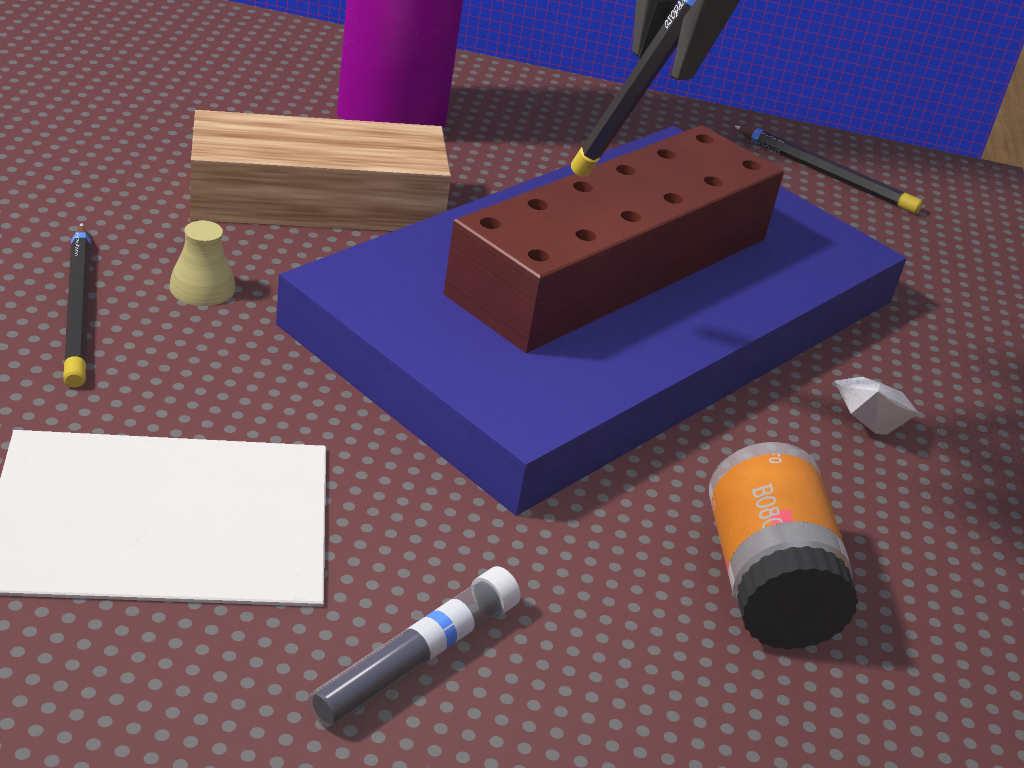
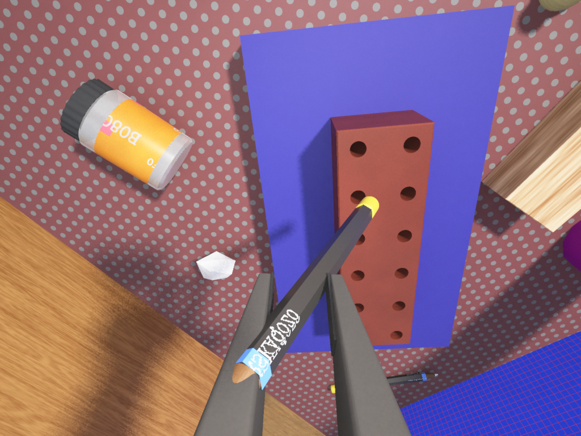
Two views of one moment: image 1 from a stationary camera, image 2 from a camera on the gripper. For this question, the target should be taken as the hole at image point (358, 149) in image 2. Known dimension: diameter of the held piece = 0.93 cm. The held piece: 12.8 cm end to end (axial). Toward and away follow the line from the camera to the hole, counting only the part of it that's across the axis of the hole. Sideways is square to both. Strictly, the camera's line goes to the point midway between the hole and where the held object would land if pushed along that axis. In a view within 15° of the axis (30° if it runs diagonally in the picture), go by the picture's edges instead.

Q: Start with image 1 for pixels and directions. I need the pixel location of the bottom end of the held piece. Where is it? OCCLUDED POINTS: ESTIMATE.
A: (579, 169)
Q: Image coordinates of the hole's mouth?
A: (538, 255)
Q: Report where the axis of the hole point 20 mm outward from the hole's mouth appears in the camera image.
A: (545, 217)
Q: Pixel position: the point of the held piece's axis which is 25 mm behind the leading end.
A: (603, 134)
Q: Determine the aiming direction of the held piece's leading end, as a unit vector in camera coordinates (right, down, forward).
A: [-0.36, 0.47, 0.81]
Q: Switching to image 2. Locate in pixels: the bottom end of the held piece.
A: (370, 204)
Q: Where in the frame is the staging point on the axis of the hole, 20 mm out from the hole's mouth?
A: (363, 159)
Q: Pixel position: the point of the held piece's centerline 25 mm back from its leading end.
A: (356, 223)
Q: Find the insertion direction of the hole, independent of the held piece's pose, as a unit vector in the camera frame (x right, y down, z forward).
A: [0.03, -0.47, 0.88]
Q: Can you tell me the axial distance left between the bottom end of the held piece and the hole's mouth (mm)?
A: 38.6 mm
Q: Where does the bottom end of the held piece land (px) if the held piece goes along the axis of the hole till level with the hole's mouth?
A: (358, 177)
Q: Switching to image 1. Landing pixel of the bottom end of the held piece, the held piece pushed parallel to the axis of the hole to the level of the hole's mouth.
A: (565, 243)
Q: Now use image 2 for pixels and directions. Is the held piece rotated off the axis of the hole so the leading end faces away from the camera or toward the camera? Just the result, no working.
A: Away
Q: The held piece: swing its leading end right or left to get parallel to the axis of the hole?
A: Left
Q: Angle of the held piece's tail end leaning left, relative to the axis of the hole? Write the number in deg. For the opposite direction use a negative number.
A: 20
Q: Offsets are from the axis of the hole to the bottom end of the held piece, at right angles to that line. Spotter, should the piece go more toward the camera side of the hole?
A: Yes
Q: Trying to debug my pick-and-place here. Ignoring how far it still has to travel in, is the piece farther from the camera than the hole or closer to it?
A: Farther
